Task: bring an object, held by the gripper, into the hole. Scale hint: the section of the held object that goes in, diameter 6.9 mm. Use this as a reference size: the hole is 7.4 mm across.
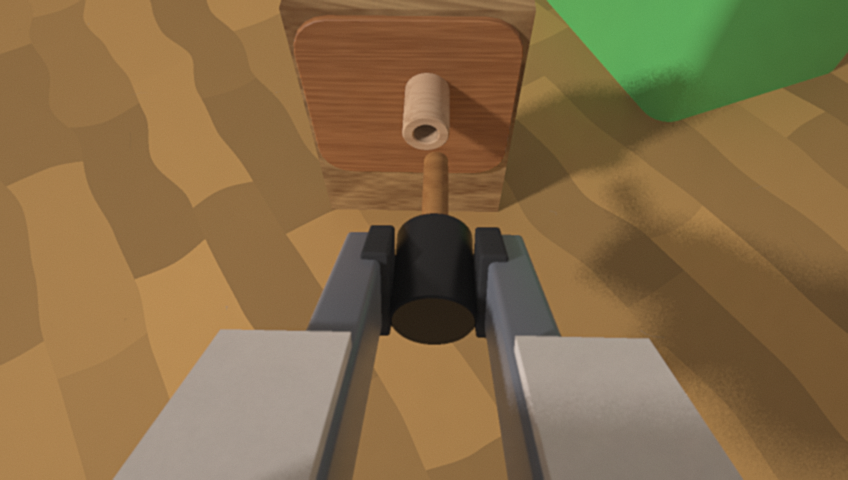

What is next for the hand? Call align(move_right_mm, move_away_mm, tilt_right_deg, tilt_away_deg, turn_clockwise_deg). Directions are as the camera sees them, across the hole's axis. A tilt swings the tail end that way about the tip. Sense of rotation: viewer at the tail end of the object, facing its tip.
align(-3.2, -0.1, 0, 10, 0)
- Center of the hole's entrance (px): (425, 134)
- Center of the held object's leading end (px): (436, 161)
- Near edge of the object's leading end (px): (436, 151)
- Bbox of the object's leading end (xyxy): [424, 151, 448, 170]
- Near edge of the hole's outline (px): (425, 125)
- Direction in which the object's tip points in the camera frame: [0.03, -0.73, 0.68]
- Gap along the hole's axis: 10 mm
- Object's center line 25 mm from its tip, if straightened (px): (434, 234)
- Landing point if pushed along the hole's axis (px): (436, 135)
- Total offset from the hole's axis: 3 mm
